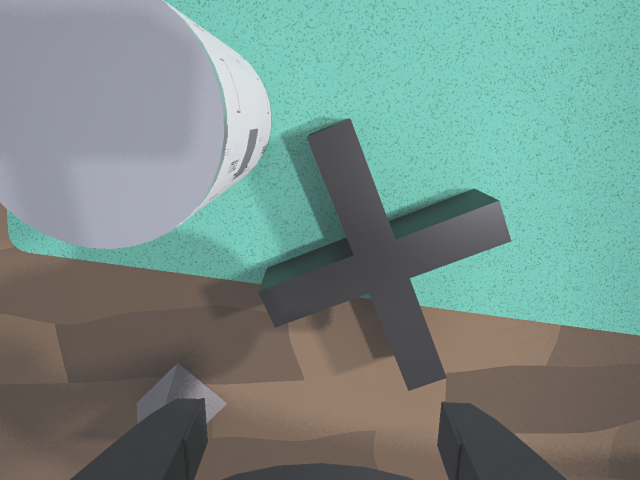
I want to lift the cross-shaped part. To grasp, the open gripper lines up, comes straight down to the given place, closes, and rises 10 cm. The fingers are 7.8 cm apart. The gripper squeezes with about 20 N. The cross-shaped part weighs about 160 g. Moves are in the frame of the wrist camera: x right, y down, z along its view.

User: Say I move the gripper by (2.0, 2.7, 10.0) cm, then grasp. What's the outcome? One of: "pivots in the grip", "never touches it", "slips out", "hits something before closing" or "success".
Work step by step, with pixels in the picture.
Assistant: Open fingertips: (287, 395) and (425, 397)
Their height above the table: 1.9 cm
Way in: clear.
Between the pads: nothing. They close 0.6 cm to the side of it.
Answer: never touches it

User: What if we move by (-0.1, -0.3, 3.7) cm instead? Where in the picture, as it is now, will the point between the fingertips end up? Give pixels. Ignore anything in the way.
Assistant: (319, 377)

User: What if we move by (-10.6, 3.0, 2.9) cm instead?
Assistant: (57, 468)
